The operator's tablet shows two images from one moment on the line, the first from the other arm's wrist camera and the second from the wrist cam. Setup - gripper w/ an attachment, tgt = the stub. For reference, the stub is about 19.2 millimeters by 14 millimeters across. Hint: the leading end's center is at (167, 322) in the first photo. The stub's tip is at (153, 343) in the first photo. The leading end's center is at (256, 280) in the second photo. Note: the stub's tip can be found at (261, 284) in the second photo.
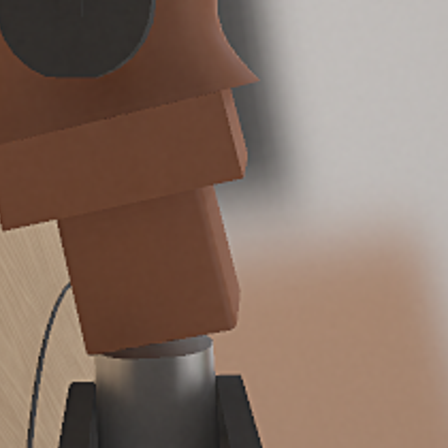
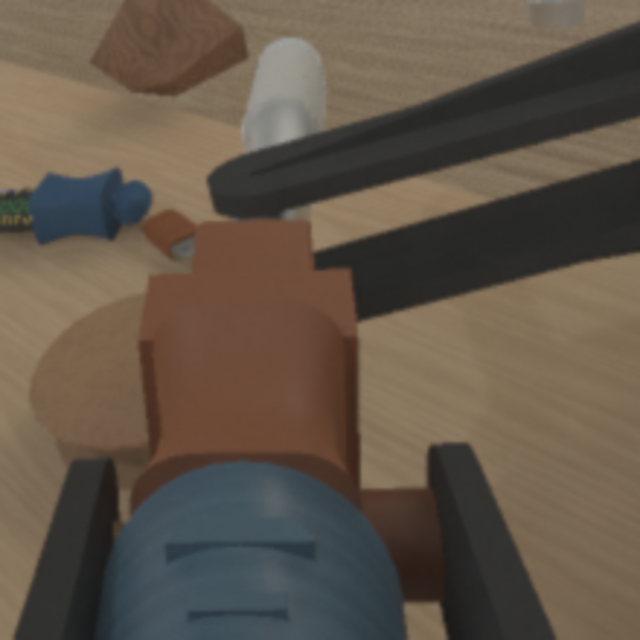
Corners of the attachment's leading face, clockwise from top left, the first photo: (111, 316), (241, 290), (237, 329), (84, 357)
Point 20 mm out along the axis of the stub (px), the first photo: (145, 215)
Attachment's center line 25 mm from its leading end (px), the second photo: (255, 398)
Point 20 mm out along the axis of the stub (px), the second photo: (251, 354)
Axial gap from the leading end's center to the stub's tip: 3.1 mm
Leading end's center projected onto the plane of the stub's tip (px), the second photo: (257, 270)
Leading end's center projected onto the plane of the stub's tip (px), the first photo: (169, 342)
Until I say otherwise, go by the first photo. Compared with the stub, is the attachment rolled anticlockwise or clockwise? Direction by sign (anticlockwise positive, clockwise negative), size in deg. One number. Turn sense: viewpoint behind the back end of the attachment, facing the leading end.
-11
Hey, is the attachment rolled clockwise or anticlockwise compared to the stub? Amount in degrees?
11° clockwise
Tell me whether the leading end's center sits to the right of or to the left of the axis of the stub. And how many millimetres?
2.6 mm right
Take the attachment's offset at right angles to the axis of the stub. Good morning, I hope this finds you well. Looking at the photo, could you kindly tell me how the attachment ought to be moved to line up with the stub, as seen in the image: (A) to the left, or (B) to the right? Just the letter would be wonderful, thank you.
A
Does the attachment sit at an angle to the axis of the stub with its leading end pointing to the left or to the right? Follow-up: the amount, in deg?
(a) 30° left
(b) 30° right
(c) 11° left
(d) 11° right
d
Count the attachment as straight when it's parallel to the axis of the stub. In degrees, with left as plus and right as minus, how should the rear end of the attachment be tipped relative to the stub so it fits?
-11°
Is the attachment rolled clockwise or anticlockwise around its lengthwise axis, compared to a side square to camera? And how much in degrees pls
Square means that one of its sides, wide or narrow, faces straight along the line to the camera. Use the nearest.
12° clockwise
